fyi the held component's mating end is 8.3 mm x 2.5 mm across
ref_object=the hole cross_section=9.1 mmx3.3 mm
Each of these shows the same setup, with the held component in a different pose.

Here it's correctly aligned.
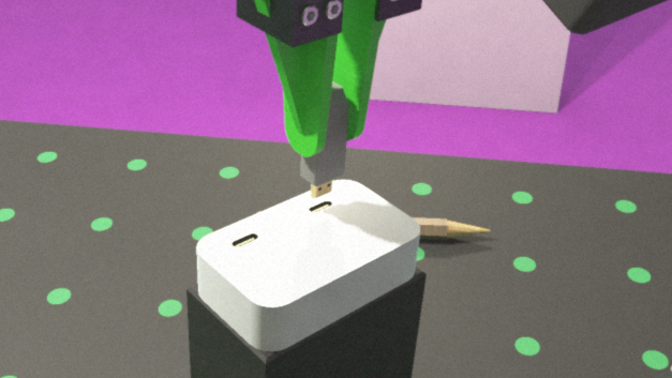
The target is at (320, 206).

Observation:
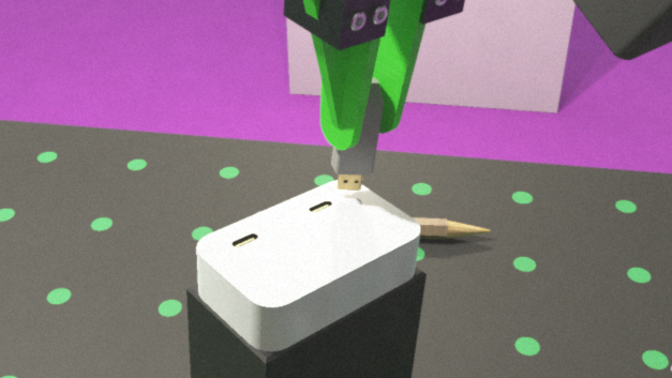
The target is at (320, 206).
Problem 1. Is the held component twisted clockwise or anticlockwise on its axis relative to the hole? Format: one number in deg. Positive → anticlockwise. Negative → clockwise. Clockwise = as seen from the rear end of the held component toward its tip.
-28
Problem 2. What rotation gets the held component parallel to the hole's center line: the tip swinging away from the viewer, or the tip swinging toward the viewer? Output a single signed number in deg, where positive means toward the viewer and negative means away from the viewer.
-8
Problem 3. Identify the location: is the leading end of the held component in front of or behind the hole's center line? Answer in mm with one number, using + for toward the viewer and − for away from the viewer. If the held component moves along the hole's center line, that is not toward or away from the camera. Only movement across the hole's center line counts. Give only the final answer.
-8
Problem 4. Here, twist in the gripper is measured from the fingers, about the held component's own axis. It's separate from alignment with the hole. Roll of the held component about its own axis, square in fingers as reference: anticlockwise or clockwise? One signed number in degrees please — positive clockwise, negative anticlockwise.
+28
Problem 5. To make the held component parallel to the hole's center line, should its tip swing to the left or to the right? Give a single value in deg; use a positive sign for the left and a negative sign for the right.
-4
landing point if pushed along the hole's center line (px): (348, 194)

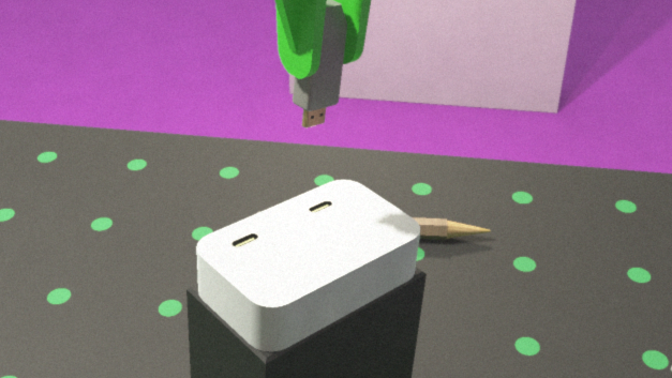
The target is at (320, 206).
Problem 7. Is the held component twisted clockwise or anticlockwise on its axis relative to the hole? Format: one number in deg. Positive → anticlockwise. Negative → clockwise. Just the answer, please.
0
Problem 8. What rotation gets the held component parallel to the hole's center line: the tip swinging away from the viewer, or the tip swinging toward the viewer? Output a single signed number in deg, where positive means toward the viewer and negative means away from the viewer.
-4
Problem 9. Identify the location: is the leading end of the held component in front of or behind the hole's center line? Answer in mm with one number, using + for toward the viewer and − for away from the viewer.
-1
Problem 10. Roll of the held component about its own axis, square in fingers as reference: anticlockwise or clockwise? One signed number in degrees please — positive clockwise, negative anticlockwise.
0
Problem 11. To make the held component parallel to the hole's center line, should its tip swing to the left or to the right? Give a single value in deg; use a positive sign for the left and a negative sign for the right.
-3
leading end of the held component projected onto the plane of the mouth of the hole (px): (309, 204)

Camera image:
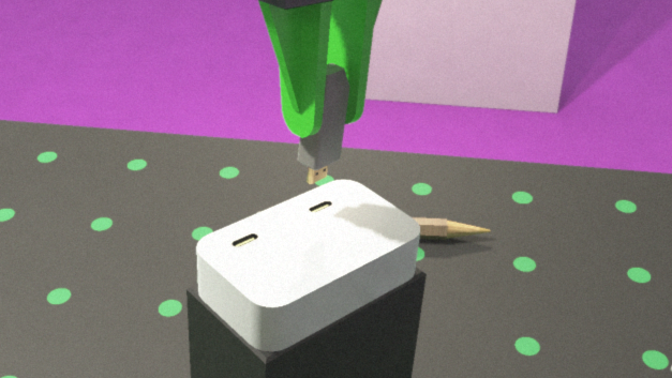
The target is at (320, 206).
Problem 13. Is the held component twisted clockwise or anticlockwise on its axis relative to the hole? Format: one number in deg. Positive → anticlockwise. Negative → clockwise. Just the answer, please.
+9
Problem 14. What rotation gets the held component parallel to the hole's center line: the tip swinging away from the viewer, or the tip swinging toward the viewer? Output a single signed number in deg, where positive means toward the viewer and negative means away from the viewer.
-2
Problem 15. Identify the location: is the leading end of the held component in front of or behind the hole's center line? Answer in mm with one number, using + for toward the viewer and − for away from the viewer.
0
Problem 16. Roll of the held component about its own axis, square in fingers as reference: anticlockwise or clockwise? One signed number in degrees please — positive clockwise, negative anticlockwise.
-10
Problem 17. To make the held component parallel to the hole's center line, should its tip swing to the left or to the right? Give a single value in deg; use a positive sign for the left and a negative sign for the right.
-3
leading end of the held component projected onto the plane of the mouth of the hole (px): (315, 207)

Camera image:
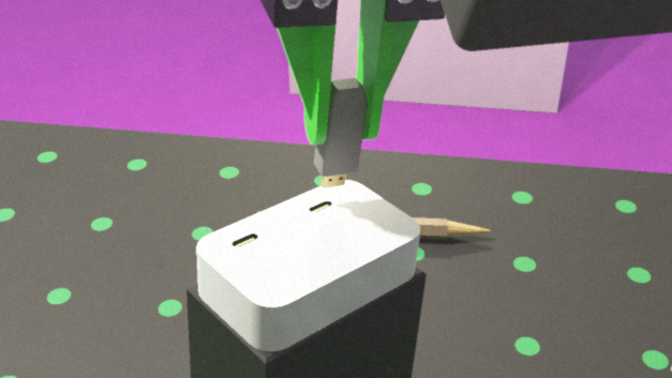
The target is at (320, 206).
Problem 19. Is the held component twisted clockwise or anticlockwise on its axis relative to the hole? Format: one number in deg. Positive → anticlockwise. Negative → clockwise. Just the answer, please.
-19
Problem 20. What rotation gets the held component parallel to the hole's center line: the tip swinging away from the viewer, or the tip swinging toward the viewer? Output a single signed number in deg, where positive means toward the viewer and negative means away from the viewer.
+4
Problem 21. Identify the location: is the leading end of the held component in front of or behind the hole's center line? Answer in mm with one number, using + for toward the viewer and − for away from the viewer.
-4
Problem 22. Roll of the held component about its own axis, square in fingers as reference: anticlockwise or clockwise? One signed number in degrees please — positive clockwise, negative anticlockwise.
-7
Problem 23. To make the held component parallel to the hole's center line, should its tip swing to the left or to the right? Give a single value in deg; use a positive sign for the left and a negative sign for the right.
-3
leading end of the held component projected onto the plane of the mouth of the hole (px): (332, 201)

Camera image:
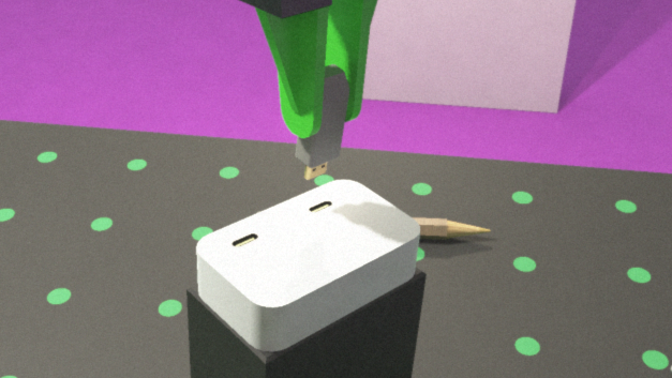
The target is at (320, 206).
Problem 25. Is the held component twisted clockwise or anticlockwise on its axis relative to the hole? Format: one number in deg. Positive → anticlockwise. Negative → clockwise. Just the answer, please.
0
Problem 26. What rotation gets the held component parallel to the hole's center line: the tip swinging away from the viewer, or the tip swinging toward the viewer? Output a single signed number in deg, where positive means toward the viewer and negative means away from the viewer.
+4
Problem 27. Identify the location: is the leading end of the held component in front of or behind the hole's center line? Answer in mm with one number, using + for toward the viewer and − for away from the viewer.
-2
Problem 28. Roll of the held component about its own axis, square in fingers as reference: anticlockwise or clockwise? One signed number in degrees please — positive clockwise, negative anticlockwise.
0
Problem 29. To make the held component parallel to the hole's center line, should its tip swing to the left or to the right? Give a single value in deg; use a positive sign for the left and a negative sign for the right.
-4
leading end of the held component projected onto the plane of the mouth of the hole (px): (313, 203)

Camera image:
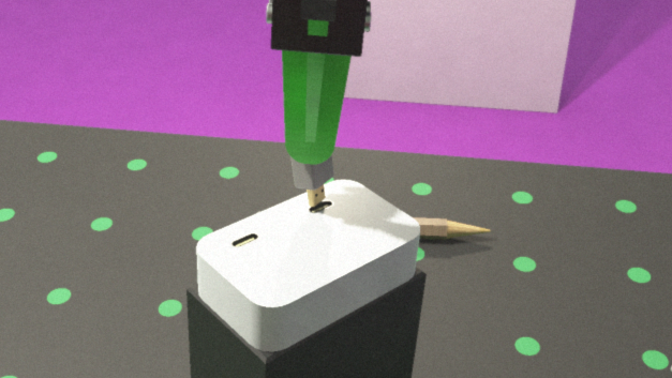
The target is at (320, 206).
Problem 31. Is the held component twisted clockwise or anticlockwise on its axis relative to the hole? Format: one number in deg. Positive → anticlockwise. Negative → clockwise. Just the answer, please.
+19
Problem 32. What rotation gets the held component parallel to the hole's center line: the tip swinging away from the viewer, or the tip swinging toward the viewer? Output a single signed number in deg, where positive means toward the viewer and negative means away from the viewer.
-10
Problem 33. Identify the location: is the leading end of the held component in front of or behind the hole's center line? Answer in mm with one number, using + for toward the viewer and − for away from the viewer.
-1
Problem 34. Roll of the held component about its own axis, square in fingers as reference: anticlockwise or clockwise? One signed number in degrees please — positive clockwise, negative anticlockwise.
+28
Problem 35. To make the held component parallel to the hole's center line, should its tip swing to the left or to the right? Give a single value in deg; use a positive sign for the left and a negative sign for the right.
+10
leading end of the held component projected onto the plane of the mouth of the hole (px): (317, 204)
